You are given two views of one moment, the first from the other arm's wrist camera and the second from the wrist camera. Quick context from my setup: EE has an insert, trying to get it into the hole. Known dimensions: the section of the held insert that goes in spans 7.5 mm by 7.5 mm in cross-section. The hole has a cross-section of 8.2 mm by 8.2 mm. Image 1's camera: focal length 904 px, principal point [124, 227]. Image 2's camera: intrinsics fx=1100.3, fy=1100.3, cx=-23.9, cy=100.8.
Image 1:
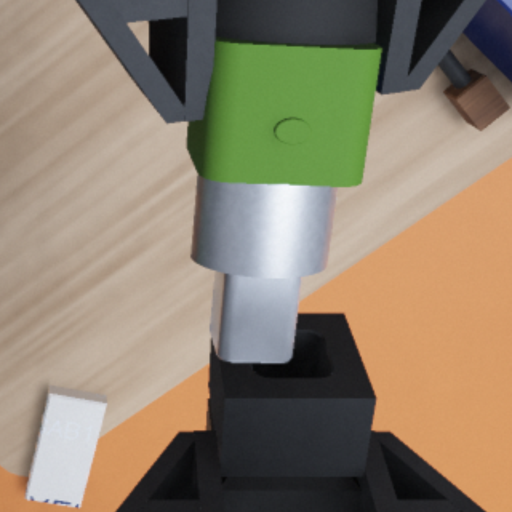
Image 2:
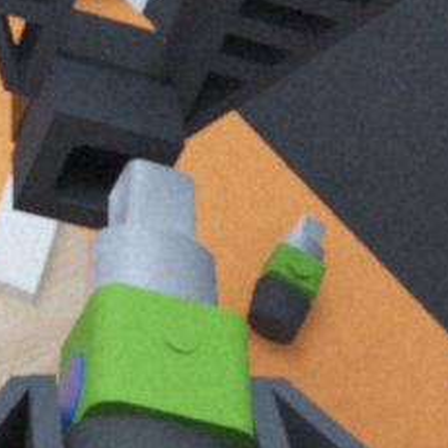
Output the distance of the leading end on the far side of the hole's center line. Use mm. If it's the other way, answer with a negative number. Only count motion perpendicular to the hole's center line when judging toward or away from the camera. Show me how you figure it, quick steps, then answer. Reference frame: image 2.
Image 2: leading end at [151, 187], hole at [96, 178]
Image 1: leading end at [249, 345], hole at [288, 352]
Let g be the gap along the axis, d the offset away from image 2's camera, and s the offset to the right in image 2
s ≈ 5.7 mm
In image 2 it looks 1.5 mm out along the axis: 0.66 g + 0.75 d - 0.03 s = 1.5
In image 1 it looks -4.0 mm across the axis (right is positive): -0.64 d - 0.77 s = -4.0
Solving: g = 3.2 mm, d = -0.6 mm
So: -0.6
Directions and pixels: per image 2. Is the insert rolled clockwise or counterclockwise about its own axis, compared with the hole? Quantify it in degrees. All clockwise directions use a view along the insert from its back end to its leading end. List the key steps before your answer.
Across its leading end, its midline runs from [118, 178] to [184, 195]
Matched to the hole, that would run from [118, 177] to [184, 196]
So it's rolled about 2° counterclockwise
So: counterclockwise, 2°
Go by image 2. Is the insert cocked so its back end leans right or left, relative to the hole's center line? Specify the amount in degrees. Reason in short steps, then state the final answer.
Leading end at [151, 187]
20 mm back along its center line: [150, 346]
If it were straight, that would be at [174, 329]
The difference has a component of 25.7 px left
At about 10.82 px/mm, that's 25.7 / 10.82 = 2.4 mm
Its back end leans asin(2.4 / 20) = 7° that way, so its leading end points right
So: left, 7°
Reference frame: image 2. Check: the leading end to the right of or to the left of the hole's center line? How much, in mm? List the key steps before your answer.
Leading end at [151, 187], hole at [96, 178]
Gap along the axis ≈ 3.2 mm
Pushed straight in, it lands at [148, 167]
Its miss has a component of 52.6 px right
Scale that way ≈ 9.17 px/mm
Offset = 52.6 / 9.17 = 5.7 mm
So: right, 5.7 mm
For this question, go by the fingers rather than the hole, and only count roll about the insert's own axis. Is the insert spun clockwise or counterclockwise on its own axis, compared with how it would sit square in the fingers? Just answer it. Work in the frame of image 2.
clockwise
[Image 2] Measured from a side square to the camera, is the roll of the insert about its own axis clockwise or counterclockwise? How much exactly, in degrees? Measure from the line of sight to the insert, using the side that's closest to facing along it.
clockwise, 20°
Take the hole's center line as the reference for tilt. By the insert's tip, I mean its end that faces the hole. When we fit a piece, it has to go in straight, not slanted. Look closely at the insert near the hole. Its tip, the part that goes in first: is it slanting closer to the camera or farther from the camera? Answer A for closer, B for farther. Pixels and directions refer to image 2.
A
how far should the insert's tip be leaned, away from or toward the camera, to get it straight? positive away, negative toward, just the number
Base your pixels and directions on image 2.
+7°
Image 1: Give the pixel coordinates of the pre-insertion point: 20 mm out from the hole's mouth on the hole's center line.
[307, 181]
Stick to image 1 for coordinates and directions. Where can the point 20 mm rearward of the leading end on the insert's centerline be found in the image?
[270, 153]
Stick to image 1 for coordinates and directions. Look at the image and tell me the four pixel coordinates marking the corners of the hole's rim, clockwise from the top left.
[245, 330], [320, 330], [335, 376], [255, 376]
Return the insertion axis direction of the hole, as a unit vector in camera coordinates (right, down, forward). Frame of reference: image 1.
[0.00, 0.88, 0.48]
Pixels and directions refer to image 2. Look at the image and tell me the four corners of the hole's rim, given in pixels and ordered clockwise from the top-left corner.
[74, 142], [145, 160], [117, 213], [49, 196]
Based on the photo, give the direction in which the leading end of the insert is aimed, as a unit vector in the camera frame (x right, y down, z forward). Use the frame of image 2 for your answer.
[0.12, -0.70, 0.71]
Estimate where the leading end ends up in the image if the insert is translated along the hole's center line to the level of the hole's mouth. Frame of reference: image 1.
[247, 371]
